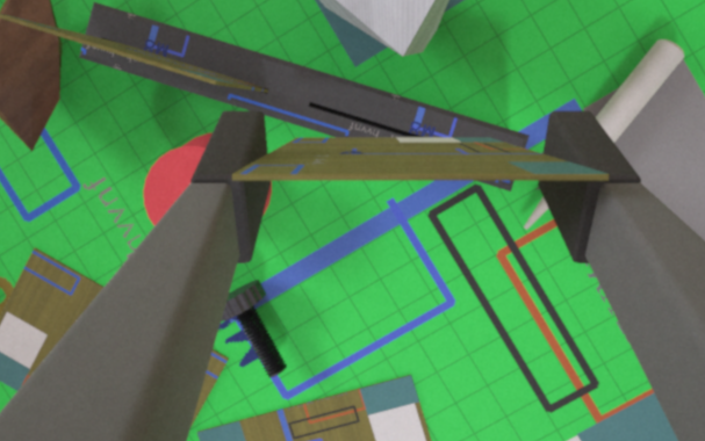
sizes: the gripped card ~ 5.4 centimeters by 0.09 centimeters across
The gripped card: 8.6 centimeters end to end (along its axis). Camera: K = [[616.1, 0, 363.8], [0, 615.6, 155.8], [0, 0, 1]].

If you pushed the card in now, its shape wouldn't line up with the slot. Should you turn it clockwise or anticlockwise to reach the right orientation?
Turn it clockwise.
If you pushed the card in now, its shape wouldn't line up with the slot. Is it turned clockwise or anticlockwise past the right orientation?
It's turned anticlockwise past it.
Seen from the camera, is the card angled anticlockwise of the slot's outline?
Yes
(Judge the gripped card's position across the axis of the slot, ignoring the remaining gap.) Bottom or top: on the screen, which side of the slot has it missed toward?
bottom
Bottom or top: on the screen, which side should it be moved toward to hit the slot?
top
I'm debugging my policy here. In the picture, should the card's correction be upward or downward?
Upward
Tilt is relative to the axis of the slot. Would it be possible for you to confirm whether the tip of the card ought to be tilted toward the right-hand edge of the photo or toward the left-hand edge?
It ought to be tilted toward the right-hand edge.
